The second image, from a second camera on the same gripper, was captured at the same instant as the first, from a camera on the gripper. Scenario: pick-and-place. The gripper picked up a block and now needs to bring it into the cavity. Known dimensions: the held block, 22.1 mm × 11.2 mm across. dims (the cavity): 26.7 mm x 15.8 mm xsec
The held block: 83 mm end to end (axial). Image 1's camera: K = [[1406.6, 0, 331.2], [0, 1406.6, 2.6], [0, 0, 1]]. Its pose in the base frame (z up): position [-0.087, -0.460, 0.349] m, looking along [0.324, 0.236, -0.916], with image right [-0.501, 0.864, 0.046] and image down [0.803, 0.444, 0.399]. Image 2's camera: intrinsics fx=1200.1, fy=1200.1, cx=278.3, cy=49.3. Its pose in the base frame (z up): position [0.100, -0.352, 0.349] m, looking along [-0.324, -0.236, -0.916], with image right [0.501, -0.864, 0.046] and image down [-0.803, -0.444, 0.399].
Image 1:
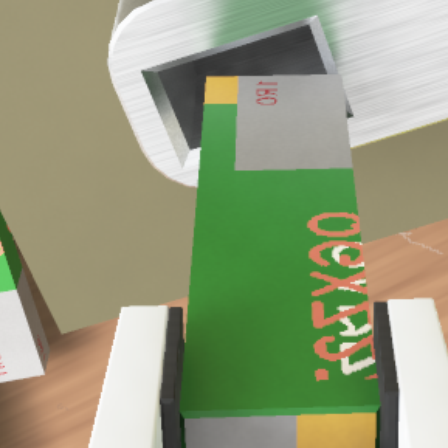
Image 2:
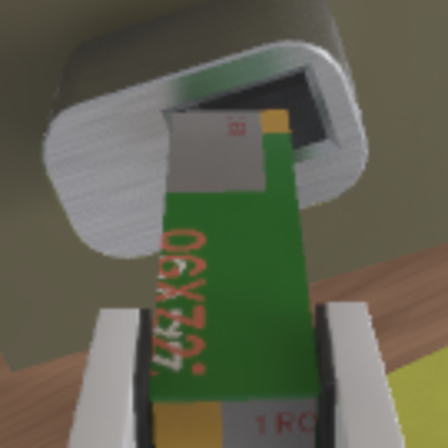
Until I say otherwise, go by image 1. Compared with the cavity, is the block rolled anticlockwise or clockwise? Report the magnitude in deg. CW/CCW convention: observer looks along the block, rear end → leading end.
18° clockwise
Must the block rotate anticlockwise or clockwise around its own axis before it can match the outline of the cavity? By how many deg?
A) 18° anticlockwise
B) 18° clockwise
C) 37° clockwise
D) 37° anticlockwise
A
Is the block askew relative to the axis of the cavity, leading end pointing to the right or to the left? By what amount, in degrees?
0°
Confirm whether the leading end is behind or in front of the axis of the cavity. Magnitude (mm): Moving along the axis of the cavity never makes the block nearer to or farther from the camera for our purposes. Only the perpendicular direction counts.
0.4 mm behind
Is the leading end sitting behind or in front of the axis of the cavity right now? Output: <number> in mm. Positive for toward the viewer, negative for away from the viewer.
-0.4
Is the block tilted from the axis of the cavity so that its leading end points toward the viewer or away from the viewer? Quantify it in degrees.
0°
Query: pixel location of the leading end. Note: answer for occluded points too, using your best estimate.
(274, 104)
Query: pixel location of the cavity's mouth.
(248, 93)
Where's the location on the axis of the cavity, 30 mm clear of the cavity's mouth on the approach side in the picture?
(246, 187)
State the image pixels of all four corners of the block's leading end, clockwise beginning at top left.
(209, 78), (338, 75), (338, 130), (212, 132)
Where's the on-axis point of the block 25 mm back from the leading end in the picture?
(276, 182)
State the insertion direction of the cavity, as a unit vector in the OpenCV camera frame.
[-0.05, -0.40, 0.92]
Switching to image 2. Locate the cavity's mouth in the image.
(252, 130)
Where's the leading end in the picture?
(230, 135)
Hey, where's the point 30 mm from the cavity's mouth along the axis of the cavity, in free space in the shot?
(256, 209)
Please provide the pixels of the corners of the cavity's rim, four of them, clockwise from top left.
(174, 116), (304, 75), (328, 144), (201, 183)
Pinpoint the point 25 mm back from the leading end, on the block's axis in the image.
(231, 202)
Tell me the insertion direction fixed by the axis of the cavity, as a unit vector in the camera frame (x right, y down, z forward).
[-0.05, -0.40, 0.92]
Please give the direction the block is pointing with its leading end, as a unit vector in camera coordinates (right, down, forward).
[-0.05, -0.40, 0.92]
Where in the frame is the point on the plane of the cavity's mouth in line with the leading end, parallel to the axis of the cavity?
(229, 128)
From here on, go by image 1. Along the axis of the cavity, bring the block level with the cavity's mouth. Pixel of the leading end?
(274, 95)
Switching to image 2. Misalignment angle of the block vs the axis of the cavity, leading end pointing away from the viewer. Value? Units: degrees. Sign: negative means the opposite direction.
0
